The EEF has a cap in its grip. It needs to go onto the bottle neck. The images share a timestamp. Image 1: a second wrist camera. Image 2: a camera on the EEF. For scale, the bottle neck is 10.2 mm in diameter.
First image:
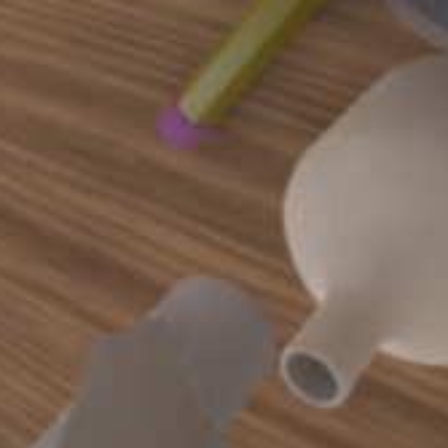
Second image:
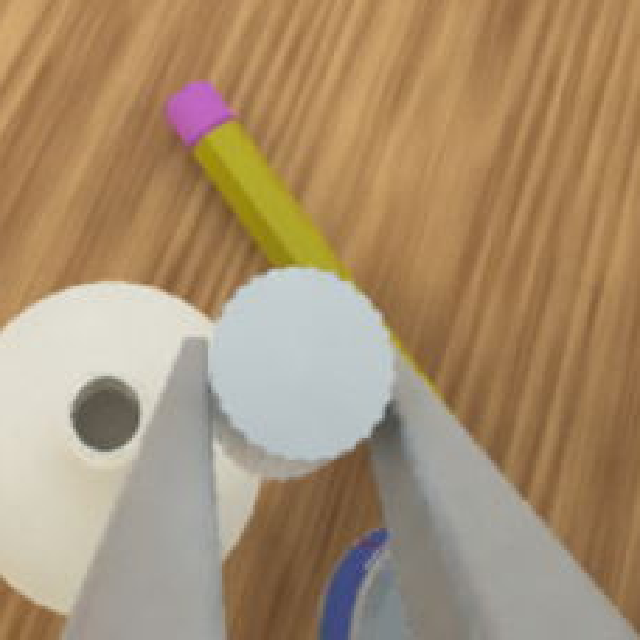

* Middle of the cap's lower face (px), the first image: (222, 324)
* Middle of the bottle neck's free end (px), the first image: (311, 377)
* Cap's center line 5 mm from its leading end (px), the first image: (202, 349)
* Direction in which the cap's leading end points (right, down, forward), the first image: [0.61, -0.44, 0.66]
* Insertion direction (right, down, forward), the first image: [0.64, -0.39, 0.67]
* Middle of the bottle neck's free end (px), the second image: (106, 413)
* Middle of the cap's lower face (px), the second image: (276, 402)
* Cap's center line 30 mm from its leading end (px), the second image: (299, 363)
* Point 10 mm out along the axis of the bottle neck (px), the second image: (105, 403)
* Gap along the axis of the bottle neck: 13.9 mm
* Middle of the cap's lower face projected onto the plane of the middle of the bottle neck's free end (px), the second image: (261, 416)
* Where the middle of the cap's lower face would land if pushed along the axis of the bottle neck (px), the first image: (275, 265)

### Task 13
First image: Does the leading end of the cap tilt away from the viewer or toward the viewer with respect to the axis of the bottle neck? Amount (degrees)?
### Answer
Toward, 2 deg

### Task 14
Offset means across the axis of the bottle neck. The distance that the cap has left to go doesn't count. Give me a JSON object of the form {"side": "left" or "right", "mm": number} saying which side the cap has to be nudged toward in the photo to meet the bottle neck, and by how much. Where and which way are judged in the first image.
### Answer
{"side": "right", "mm": 13.0}

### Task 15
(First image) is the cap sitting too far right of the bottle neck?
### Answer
no

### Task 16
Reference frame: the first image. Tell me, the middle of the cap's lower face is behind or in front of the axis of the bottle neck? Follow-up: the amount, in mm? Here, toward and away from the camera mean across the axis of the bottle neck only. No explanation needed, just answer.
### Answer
In front, 13.0 mm

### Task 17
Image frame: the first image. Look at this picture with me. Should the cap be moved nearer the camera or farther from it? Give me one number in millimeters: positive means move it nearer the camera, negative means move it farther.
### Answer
-13.0 mm

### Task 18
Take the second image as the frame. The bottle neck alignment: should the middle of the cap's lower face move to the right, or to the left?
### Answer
Left

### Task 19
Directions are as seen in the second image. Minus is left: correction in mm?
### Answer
-18.4 mm
